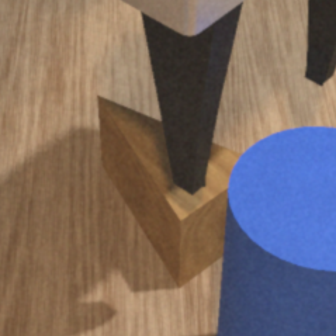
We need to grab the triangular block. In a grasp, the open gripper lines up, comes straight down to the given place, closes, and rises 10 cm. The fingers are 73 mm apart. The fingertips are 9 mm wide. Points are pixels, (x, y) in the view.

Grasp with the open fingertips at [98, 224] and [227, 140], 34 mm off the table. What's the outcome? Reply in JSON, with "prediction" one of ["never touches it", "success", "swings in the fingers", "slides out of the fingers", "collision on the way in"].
{"prediction": "success"}
